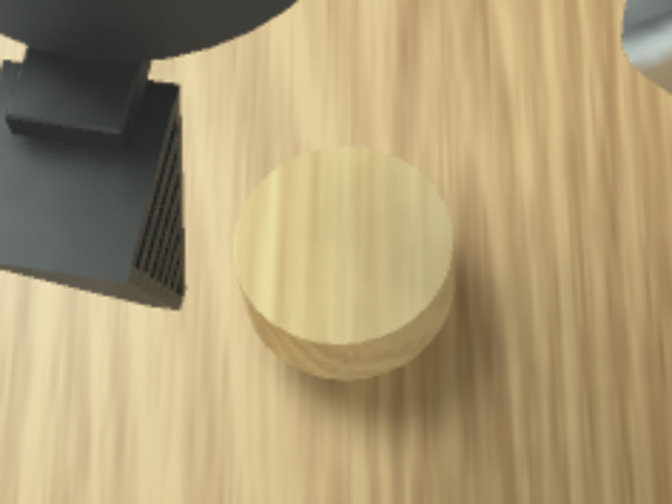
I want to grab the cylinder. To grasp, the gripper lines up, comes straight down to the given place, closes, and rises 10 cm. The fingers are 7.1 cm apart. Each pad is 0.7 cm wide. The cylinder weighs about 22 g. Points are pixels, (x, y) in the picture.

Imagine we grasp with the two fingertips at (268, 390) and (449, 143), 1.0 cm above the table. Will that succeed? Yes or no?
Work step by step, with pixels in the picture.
Way in: clear.
The fingers overlap it by 1.0 cm from their tips.
Width at the pads: 4.7 cm
Once gripped, the pads press on it head-on.
Weight: about 22 g
Center of mass: (346, 262), 0.3 cm horizontally from the middle of where it's gripped
The pads can hold that.
Answer: Yes
